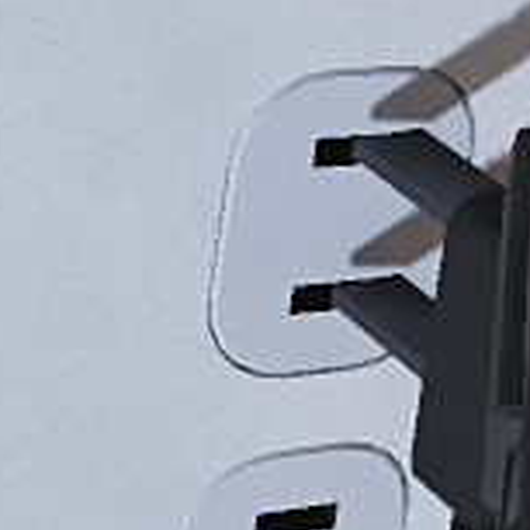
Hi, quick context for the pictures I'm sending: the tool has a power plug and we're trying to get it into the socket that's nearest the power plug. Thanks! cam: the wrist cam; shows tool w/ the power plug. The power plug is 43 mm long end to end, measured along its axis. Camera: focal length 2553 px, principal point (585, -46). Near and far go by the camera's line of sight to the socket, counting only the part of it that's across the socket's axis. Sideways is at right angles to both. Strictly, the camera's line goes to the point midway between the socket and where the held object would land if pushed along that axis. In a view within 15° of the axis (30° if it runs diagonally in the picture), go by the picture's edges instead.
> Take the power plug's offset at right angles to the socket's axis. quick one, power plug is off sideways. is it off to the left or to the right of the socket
to the right

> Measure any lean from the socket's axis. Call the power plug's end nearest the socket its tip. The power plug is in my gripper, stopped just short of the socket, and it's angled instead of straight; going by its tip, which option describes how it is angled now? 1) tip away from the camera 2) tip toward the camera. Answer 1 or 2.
2

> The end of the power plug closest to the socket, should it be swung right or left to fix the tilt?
It should be swung right.

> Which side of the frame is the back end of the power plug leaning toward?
Right

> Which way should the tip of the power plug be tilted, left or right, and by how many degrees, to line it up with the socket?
Right, 5 degrees
